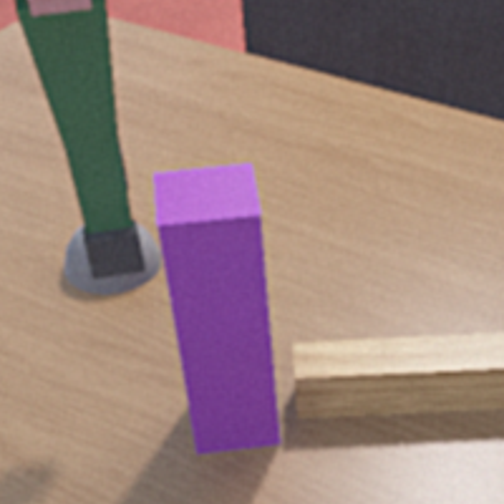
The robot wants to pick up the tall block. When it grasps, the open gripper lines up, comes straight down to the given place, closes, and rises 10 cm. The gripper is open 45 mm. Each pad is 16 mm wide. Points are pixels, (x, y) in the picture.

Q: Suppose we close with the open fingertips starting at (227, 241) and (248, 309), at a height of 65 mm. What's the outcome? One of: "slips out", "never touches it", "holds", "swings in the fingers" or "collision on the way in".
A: collision on the way in
